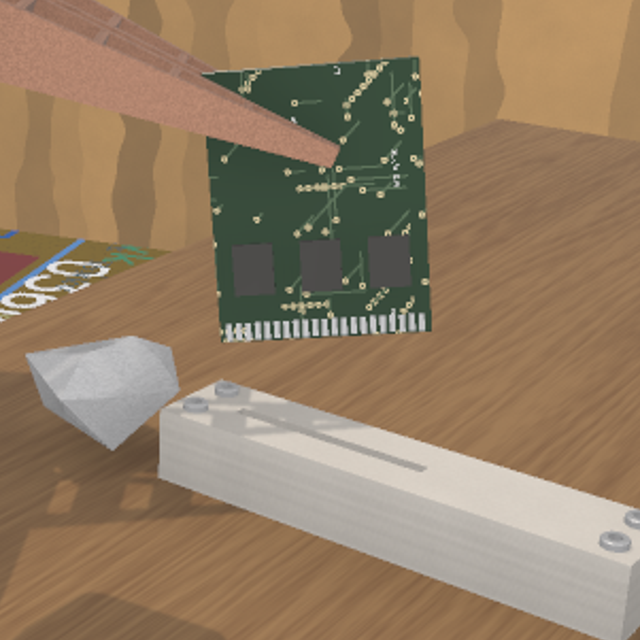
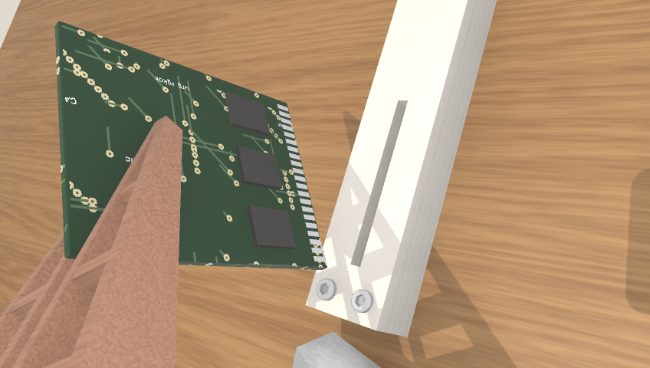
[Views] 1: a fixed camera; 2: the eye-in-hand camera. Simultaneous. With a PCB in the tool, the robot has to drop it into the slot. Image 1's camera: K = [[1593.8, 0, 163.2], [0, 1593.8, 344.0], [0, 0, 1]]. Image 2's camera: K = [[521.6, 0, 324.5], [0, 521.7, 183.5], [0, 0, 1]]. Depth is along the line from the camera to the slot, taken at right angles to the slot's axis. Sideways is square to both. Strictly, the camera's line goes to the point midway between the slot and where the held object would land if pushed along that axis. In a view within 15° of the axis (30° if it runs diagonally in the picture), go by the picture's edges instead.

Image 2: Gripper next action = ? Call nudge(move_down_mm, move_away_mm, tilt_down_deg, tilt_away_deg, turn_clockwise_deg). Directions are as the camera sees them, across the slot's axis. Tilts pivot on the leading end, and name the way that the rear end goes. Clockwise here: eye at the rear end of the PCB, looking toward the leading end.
nudge(-9.7, -6.0, -11, -1, 32)
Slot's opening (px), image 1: (328,439)
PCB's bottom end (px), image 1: (325,336)
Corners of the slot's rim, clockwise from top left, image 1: (235,412), (243,408), (428,467), (420,472)
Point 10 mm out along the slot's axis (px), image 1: (331,394)
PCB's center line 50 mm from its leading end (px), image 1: (311,96)
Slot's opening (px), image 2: (379,180)
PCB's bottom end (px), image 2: (304,181)
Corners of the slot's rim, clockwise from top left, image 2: (398,100), (408,100), (360,266), (350,264)
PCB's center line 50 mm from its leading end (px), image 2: (99,137)
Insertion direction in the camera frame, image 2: [0.57, 0.31, 0.76]
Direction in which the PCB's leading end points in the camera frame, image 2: [0.66, 0.15, 0.73]
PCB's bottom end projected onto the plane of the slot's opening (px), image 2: (345,203)
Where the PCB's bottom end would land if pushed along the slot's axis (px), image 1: (320,416)
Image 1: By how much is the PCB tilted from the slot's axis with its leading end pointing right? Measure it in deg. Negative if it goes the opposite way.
7
